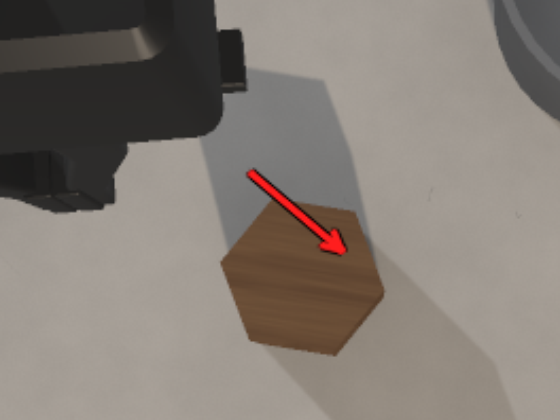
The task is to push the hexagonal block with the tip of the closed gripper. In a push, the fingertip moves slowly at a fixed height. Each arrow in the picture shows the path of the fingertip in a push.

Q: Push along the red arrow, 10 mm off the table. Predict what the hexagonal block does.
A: It slides, and turns clockwise by about 45° (seen from above).
